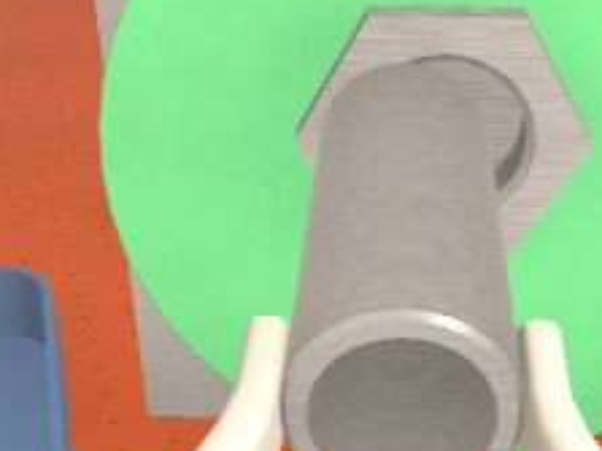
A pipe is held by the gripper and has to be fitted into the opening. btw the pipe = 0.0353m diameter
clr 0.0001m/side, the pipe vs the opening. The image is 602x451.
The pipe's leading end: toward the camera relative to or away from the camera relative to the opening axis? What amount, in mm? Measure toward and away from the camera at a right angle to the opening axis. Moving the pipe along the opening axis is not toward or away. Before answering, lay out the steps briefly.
Tip at [404, 142], opening at [442, 143]
Gap along the axis ≈ 2.5 mm
Pushed straight in, it lands at [404, 137]
Its miss has a component of 6.3 px toward the camera
Scale that way ≈ 4.31 px/mm
Offset = 6.3 / 4.31 = 1.5 mm
=> Toward, 1.5 mm
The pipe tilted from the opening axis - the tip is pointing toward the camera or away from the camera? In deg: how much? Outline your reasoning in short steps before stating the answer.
Tip at [404, 142]
50 mm back along its center line: [403, 263]
If it were straight, that would be at [400, 263]
The difference has a component of 0.1 px away from the camera
At about 4.95 px/mm, that's 0.1 / 4.95 = 0.0 mm
Its back end leans asin(0.0 / 50) = 0° that way
=> 0°
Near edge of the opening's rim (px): [442, 63]
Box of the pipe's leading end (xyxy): [321, 63, 487, 215]
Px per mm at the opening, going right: 4.7
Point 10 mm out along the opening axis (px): [443, 163]
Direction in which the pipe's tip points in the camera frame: [0.03, -0.53, 0.85]
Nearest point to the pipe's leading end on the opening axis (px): [442, 148]
